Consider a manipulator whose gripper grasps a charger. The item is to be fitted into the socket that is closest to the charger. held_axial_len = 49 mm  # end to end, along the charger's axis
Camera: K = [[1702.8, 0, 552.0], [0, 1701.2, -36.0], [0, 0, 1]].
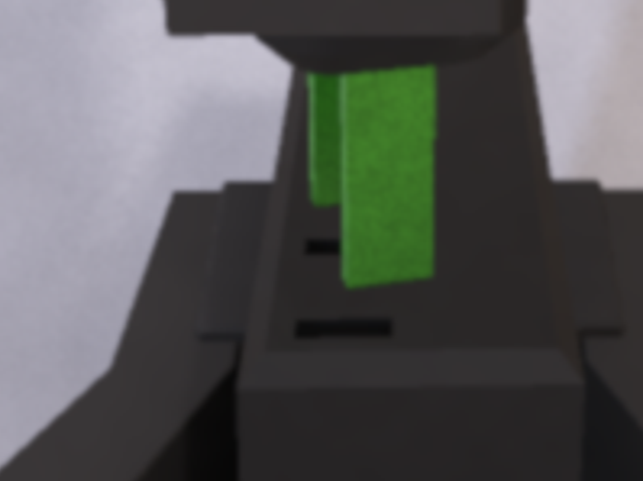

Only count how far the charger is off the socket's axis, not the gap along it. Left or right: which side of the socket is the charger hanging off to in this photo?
right
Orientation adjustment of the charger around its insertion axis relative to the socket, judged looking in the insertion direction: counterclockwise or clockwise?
clockwise
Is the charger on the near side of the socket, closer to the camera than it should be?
Yes
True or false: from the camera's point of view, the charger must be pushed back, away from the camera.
True
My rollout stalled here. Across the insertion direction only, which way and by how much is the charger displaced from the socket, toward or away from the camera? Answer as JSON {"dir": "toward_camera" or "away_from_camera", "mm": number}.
{"dir": "toward_camera", "mm": 5.9}
